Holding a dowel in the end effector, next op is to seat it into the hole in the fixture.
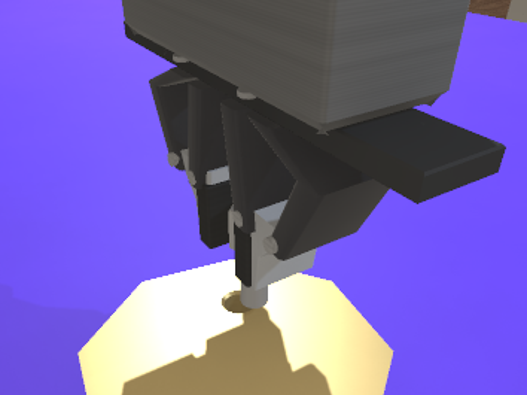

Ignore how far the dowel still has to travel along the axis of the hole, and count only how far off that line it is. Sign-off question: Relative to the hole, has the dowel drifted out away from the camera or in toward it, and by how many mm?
In toward the camera, 3.0 mm
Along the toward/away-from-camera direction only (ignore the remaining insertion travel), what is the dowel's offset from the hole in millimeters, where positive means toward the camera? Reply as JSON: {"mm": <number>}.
{"mm": 3.0}
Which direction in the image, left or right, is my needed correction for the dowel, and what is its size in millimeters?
Left, 5.6 mm
